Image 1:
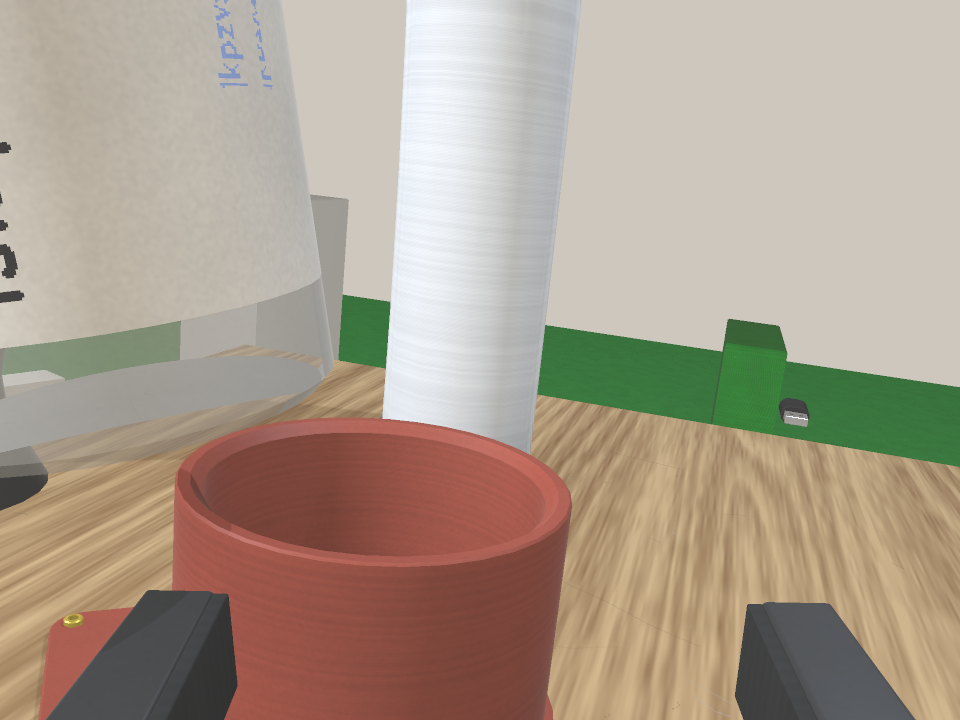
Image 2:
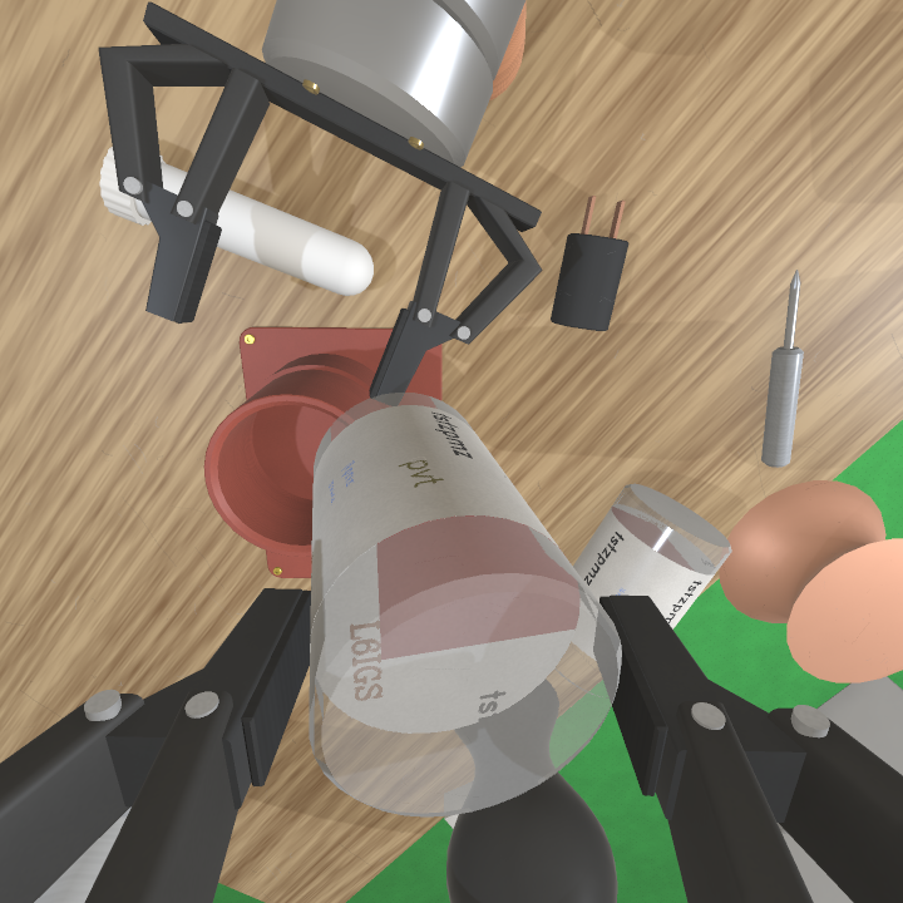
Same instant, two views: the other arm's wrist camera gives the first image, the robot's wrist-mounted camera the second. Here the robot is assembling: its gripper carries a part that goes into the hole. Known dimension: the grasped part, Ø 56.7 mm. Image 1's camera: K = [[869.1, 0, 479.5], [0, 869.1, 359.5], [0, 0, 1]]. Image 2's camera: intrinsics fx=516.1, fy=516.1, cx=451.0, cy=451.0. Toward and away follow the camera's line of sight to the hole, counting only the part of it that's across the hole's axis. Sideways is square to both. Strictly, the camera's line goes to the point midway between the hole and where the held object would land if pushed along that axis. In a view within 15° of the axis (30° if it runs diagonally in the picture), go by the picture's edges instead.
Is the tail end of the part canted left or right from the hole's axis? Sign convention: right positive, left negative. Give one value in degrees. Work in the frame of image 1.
-12

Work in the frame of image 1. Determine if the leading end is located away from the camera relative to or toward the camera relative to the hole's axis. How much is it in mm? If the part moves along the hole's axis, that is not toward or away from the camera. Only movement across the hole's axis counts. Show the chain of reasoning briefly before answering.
Image 1: leading end at [129, 404], hole at [379, 475]
Image 2: leading end at [399, 470], hole at [295, 481]
Let g be the gap along the axis, d the offset away from image 1's camera, and s the offset to the right in image 1
s ≈ -37.6 mm
In image 1 it looks 7.4 mm out along the axis: 0.93 g + 0.35 d + 0.05 s = 7.4
In image 2 it looks -19.7 mm out along the axis: 0.47 g + 0.82 d + 0.34 s = -19.7
Solving: g = 16.8 mm, d = -18.0 mm
Answer: toward, 18.0 mm
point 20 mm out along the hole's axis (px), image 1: [388, 362]
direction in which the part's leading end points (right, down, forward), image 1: [0.10, 0.97, 0.24]
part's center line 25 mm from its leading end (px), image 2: [411, 507]
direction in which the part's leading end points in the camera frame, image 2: [-0.23, -0.40, 0.89]
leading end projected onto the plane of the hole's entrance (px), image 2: [402, 453]
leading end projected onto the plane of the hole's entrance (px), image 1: [128, 516]

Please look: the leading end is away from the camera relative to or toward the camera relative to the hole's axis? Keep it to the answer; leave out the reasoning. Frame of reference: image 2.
toward

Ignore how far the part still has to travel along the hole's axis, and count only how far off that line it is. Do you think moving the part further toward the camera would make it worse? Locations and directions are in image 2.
Yes
